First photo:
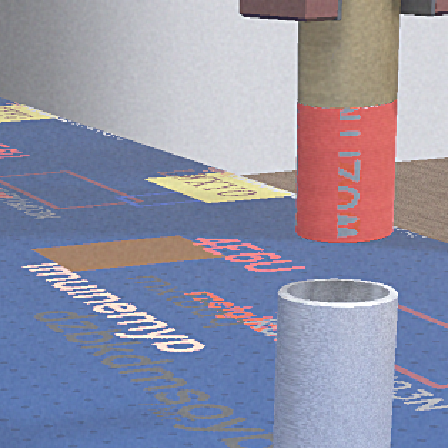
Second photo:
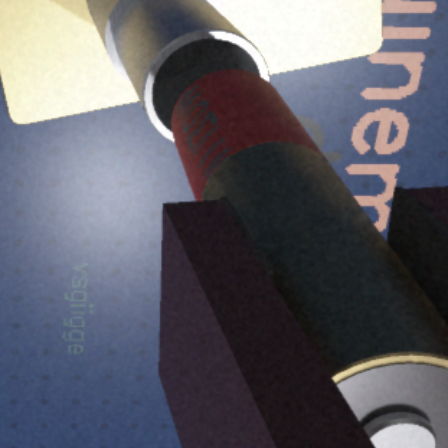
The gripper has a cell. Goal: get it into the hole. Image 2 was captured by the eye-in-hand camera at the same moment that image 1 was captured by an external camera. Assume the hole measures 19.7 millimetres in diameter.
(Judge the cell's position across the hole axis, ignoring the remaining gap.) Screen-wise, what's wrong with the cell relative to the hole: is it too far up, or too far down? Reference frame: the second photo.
It's too far down on the screen.
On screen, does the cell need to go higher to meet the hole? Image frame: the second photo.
Yes
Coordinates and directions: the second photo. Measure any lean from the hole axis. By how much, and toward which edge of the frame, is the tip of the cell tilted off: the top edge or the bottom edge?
2.5° toward the top edge
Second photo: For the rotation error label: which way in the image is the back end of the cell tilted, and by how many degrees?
Left, 2.7°
